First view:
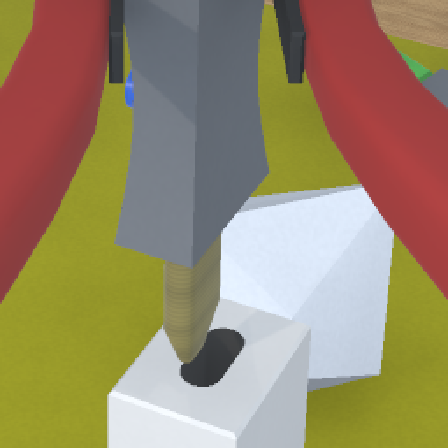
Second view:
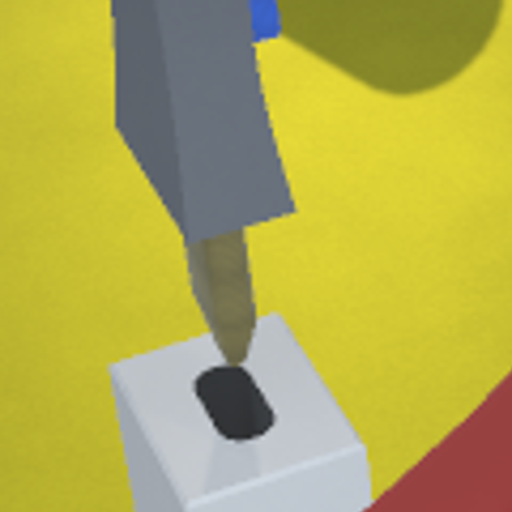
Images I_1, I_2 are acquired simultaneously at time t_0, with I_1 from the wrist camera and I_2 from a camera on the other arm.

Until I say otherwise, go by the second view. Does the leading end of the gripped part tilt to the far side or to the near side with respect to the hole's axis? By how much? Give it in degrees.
0°

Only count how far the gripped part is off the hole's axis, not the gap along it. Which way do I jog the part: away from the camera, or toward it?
toward

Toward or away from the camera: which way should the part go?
Toward the camera

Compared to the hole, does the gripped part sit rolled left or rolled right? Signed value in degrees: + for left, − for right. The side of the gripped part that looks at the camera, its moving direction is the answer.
0
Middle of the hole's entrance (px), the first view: [212, 356]
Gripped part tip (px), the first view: [191, 351]
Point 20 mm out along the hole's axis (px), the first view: [217, 194]
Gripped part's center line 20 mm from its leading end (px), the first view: [195, 186]
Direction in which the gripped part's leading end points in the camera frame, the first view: [0.00, 0.91, 0.42]
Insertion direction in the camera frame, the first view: [0.00, 0.91, 0.42]
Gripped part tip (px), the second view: [231, 352]
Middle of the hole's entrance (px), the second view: [234, 402]
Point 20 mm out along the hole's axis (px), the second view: [202, 191]
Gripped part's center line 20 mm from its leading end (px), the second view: [199, 140]
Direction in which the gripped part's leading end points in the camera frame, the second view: [-0.02, 0.85, 0.53]
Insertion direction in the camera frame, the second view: [-0.02, 0.85, 0.53]
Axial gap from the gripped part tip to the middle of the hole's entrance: 2.4 mm
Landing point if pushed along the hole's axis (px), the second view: [235, 376]
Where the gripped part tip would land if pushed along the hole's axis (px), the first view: [190, 370]

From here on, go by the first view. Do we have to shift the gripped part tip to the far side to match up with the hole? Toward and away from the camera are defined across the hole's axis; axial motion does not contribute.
Yes

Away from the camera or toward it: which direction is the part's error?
Toward the camera.
